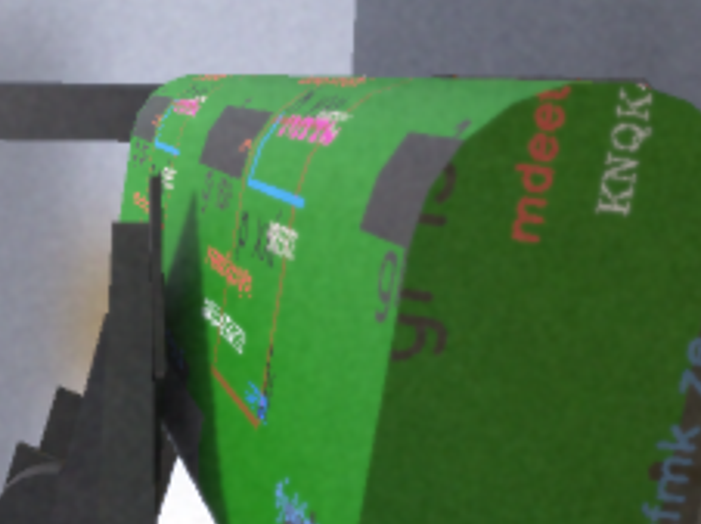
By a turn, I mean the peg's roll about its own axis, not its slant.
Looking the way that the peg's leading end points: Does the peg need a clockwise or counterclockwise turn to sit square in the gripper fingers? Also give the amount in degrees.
Counterclockwise, 8 deg
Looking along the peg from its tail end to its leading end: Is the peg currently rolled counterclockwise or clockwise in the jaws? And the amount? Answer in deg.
Clockwise, 8 deg
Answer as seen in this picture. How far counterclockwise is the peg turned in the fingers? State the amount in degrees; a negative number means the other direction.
-8
